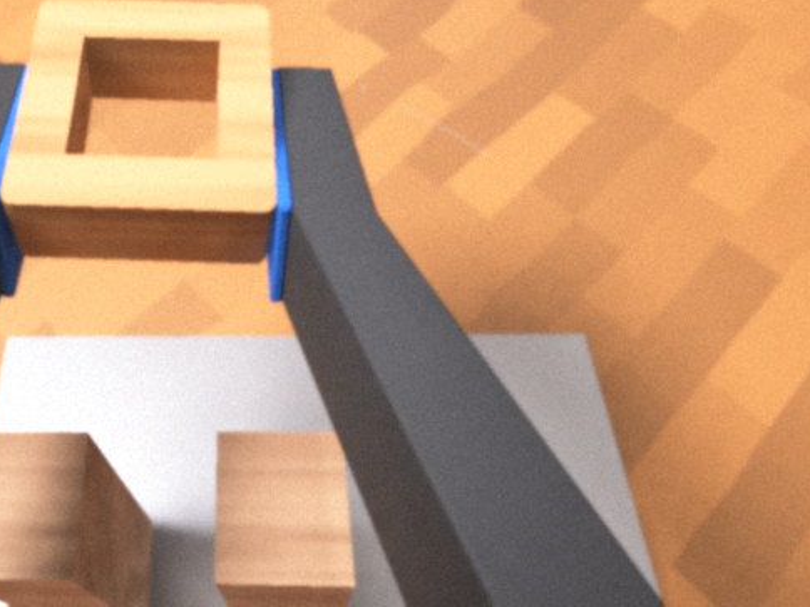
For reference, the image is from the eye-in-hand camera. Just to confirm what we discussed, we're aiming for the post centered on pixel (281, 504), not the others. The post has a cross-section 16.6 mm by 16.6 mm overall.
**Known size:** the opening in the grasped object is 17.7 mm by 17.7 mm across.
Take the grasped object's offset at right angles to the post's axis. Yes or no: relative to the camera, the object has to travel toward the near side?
Yes
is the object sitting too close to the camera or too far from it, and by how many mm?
too far from the camera, 38.5 mm
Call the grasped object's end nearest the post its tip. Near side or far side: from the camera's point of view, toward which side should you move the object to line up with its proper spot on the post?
Near side
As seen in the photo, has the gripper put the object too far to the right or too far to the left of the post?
It has put it too far to the left.
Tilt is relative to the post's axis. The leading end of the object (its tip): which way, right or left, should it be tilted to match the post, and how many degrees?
Right, 6°
